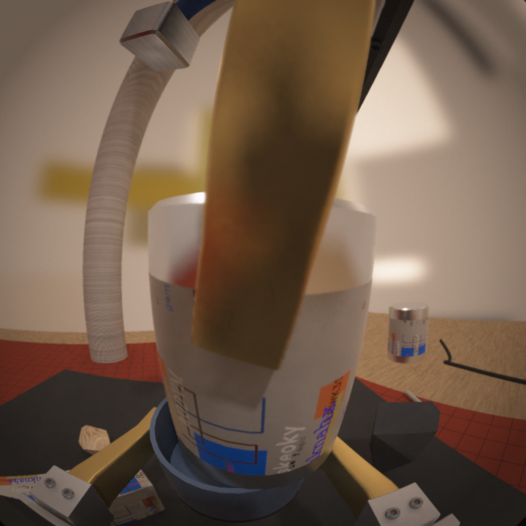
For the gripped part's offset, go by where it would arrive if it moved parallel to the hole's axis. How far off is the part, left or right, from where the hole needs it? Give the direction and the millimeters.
10.1 mm right

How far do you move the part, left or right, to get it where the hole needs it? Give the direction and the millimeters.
10.1 mm left

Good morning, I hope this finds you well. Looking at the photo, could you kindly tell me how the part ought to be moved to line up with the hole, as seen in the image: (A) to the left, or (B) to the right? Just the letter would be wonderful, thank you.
A

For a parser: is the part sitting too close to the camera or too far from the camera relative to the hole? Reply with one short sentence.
It is too close to the camera.

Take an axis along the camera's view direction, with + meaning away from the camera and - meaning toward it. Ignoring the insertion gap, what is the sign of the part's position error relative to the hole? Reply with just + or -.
-

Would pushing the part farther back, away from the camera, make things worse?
No
